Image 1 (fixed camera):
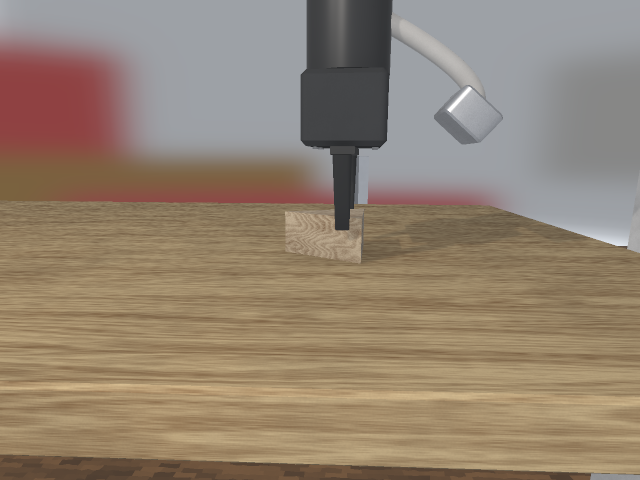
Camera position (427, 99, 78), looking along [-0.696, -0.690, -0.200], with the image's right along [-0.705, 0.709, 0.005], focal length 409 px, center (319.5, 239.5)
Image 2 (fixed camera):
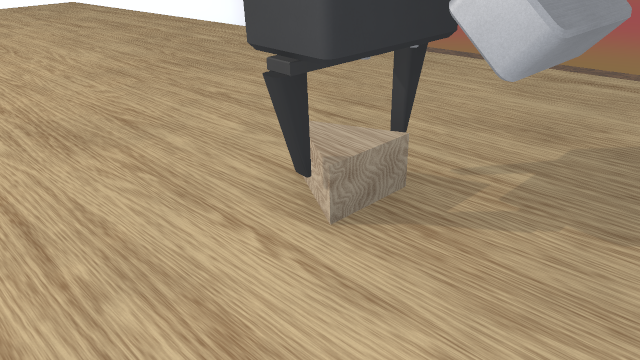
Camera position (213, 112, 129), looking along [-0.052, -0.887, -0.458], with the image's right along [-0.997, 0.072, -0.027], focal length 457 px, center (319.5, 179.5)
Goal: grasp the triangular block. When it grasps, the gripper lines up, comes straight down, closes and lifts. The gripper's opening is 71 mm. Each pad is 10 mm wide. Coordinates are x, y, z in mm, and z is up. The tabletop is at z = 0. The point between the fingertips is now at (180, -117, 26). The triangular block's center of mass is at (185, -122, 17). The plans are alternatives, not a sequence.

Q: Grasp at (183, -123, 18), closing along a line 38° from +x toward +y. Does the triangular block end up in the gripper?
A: Yes

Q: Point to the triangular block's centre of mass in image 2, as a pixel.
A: (343, 165)

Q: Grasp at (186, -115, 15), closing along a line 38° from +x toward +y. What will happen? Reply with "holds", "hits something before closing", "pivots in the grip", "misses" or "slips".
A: holds

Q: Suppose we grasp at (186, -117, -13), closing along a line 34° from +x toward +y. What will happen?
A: A finger hits the table on the way in.
